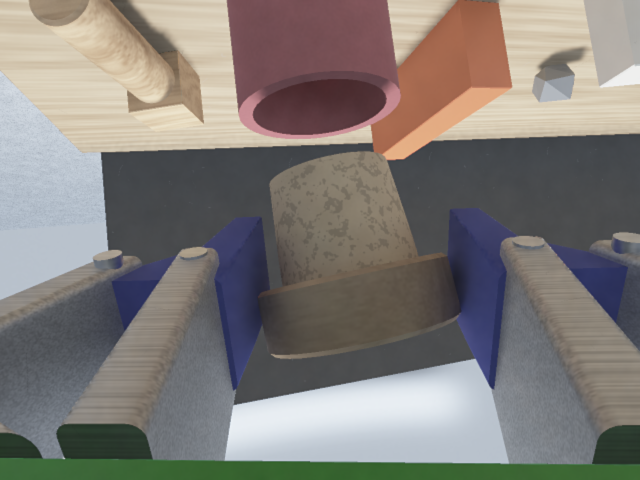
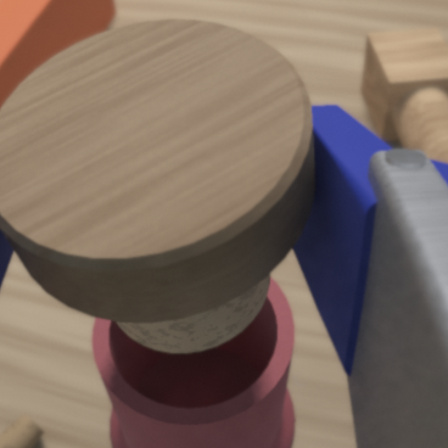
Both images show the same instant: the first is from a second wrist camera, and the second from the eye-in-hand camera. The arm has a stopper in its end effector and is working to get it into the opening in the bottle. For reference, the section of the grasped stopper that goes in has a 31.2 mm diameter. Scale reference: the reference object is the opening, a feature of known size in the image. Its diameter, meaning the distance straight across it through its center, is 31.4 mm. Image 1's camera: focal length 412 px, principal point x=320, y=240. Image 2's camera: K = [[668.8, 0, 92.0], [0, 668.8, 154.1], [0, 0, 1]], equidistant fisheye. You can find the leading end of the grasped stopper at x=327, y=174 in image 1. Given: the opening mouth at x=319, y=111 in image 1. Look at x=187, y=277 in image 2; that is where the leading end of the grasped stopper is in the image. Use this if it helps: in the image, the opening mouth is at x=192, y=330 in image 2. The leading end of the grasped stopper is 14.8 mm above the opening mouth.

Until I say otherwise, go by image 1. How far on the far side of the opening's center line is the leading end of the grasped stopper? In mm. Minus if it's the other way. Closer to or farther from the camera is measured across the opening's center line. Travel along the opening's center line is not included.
1.9
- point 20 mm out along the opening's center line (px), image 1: x=329, y=194
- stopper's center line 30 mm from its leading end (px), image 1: x=356, y=299
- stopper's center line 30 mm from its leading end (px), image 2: x=150, y=160
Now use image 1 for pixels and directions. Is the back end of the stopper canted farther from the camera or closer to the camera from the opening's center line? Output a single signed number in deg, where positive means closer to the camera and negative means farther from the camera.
1
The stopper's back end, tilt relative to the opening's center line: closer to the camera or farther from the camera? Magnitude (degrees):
closer, 1°
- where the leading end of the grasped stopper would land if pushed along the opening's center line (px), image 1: x=320, y=114
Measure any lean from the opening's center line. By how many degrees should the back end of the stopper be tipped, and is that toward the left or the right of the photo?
6°, toward the left.
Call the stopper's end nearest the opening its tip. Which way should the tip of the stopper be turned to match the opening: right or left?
Right
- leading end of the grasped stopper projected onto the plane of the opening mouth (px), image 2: x=192, y=321
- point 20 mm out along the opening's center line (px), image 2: x=185, y=269
